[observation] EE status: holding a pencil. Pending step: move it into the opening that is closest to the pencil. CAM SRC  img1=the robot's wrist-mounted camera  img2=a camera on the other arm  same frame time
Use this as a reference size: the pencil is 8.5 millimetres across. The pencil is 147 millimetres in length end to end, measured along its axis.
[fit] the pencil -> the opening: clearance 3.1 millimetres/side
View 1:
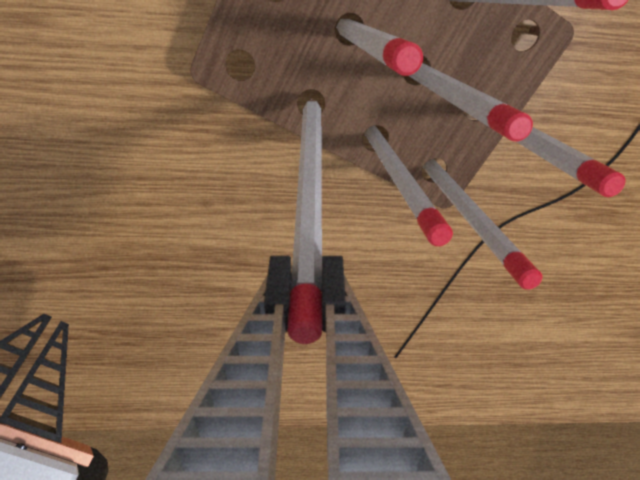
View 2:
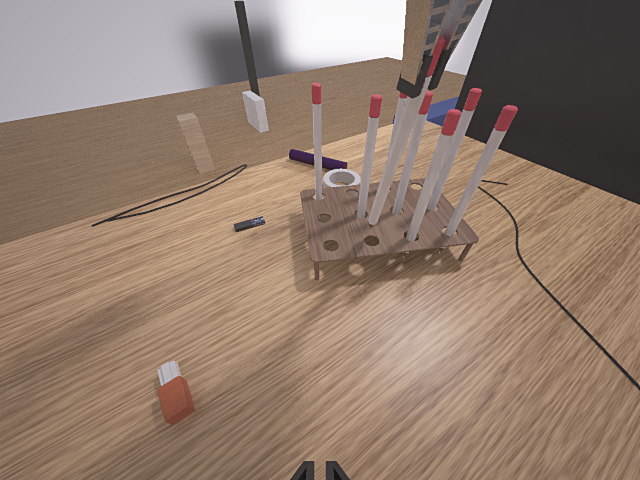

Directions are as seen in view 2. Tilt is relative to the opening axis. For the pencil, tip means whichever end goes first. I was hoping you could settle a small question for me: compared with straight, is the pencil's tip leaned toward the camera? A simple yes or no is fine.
No

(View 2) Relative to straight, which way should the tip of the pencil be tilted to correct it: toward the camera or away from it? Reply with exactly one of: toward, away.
toward

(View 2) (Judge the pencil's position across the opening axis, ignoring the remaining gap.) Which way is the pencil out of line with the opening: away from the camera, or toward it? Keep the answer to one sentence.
It is out of line away from the camera.

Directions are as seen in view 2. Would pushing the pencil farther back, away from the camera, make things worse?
Yes

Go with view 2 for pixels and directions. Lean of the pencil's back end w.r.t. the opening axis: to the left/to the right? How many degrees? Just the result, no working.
Right, 6 degrees

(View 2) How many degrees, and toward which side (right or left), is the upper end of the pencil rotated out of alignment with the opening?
6° to the right

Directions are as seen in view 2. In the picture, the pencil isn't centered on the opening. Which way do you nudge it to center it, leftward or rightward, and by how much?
Rightward, 4 mm

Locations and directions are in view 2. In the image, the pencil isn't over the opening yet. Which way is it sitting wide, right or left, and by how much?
Left, 4 mm

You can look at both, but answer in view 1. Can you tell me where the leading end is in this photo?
(312, 99)

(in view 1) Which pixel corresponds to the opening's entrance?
(311, 103)

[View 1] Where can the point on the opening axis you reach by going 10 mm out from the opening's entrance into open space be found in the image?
(312, 108)

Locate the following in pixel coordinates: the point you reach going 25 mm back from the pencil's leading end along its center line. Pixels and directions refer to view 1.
(311, 120)

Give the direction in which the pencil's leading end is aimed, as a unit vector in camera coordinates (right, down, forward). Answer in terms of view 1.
[0.00, -0.63, 0.78]

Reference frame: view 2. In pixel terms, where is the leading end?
(369, 228)

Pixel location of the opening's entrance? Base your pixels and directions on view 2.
(371, 240)

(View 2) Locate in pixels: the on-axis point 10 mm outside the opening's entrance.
(373, 233)

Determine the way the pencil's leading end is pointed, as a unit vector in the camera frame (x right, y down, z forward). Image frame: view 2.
[-0.03, 0.54, 0.84]

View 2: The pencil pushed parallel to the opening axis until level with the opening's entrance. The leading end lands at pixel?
(368, 237)

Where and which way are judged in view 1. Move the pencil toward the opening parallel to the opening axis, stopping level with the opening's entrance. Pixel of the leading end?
(310, 94)
